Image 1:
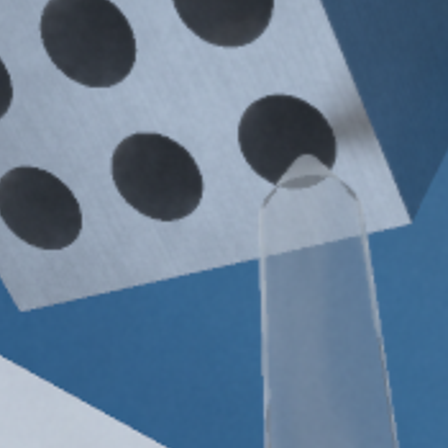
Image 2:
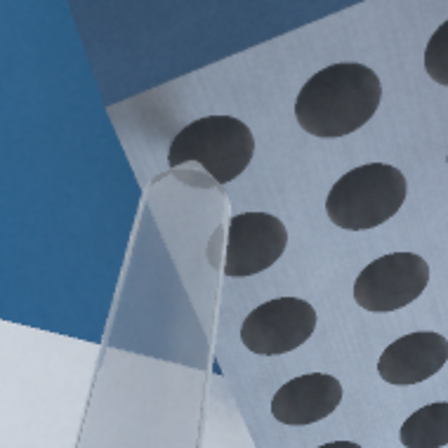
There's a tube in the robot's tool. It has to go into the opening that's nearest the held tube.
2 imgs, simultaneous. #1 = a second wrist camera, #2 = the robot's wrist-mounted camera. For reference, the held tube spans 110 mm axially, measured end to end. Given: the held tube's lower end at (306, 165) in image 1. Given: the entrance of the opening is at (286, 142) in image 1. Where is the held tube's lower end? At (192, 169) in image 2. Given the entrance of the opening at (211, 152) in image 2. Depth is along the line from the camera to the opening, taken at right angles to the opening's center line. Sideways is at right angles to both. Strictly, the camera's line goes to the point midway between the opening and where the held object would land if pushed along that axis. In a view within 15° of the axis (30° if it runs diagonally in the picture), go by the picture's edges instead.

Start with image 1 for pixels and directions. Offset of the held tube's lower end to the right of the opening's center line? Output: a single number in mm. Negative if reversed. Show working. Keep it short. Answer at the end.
Tip at (306, 165), opening at (286, 142)
Gap along the axis ≈ 4.5 mm
Pushed straight in, it lands at (317, 149)
Its miss has a component of 28.9 px to the right
Scale that way ≈ 7.79 px/mm
Offset = 28.9 / 7.79 = 3.7 mm
Final answer: 3.7
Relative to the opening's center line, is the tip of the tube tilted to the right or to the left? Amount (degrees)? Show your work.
Tip at (306, 165)
30 mm back along its center line: (320, 325)
If it were straight, that would be at (217, 292)
The difference has a component of 103.4 px to the right
At about 9.51 px/mm, that's 103.4 / 9.51 = 10.9 mm
Its back end leans asin(10.9 / 30) = 21° that way, so its tip points to the left
Final answer: Left, 21°
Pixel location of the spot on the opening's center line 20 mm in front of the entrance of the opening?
(230, 216)
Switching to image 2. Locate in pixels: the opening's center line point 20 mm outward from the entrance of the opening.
(251, 236)
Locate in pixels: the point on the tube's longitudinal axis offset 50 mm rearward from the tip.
(149, 391)
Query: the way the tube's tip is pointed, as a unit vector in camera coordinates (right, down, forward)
[0.21, -0.39, 0.90]
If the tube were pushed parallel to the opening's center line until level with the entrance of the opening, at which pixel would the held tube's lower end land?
(184, 152)
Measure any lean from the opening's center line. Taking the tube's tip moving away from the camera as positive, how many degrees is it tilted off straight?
16°
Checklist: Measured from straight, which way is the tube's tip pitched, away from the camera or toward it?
The tip is pitched 16° away from the camera.
